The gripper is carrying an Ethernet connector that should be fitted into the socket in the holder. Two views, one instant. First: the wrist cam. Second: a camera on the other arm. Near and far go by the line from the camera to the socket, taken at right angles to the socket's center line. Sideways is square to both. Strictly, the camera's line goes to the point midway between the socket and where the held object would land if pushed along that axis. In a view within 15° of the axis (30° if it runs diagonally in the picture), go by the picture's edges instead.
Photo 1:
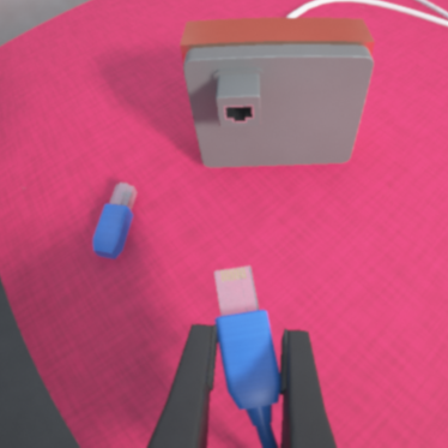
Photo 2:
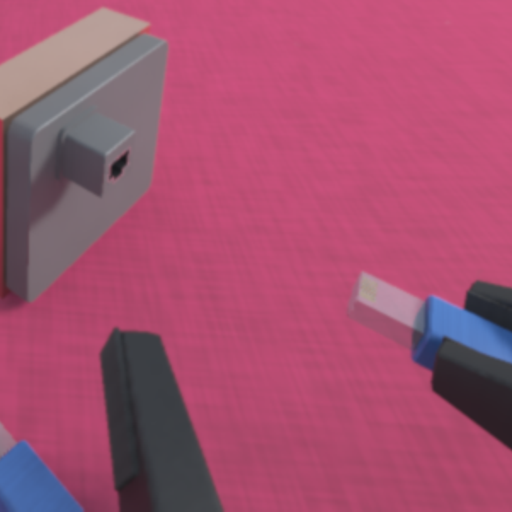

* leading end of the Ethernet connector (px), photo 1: [232, 270]
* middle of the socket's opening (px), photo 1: [239, 112]
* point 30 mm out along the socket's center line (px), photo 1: [238, 165]
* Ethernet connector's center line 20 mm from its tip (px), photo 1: [243, 331]
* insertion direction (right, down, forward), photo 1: [-0.04, -0.77, 0.63]
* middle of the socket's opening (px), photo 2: [119, 164]
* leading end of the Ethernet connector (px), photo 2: [354, 293]
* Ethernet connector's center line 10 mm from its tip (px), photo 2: [397, 315]
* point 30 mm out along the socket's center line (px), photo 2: [202, 208]
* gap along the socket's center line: 73 mm
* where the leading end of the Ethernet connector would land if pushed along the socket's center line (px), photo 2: [116, 168]
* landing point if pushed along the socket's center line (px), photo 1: [235, 113]

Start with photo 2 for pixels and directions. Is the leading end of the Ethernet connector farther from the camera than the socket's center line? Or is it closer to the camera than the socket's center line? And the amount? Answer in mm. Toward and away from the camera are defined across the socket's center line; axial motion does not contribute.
1 mm closer

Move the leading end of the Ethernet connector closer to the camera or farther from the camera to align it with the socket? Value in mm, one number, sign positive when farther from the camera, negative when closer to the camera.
1

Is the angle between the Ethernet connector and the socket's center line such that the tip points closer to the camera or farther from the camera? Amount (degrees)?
11 degrees closer

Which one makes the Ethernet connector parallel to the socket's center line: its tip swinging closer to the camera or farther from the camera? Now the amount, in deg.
11 degrees farther

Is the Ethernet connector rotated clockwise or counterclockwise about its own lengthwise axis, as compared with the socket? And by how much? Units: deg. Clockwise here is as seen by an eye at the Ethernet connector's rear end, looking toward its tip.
4 degrees clockwise
